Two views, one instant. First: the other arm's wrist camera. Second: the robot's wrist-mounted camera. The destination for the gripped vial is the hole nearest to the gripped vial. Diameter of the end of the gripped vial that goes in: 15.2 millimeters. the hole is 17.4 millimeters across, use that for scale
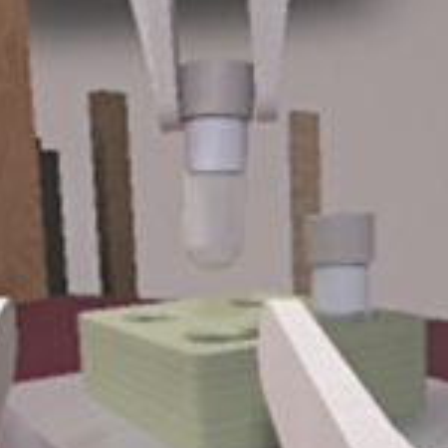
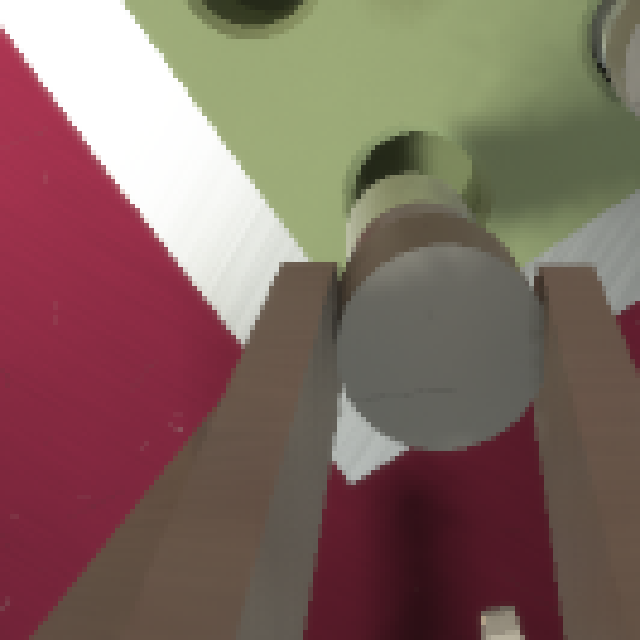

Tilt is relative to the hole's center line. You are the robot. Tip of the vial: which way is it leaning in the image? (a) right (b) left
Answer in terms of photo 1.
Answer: b
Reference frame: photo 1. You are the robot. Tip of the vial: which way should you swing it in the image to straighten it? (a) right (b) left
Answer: a
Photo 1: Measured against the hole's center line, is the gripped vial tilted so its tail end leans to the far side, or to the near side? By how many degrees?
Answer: Far side, 3 degrees
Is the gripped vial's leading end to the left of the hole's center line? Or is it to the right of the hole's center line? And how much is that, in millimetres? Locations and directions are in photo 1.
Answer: Left, 1.6 mm
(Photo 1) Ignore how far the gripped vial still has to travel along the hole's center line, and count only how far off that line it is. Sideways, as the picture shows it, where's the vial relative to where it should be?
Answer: Too far left
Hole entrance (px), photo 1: (222, 334)
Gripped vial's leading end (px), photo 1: (213, 270)
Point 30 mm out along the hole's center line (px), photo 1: (217, 216)
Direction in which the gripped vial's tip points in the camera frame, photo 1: [-0.01, 1.00, 0.09]
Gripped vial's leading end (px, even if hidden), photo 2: (406, 223)
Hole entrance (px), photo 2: (417, 196)
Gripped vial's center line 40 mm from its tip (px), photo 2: (433, 317)
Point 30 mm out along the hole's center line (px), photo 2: (421, 263)
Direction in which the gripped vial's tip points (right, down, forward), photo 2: [-0.10, -0.24, 0.96]
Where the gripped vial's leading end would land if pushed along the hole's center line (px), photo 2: (406, 191)
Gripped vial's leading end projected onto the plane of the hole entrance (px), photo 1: (216, 334)
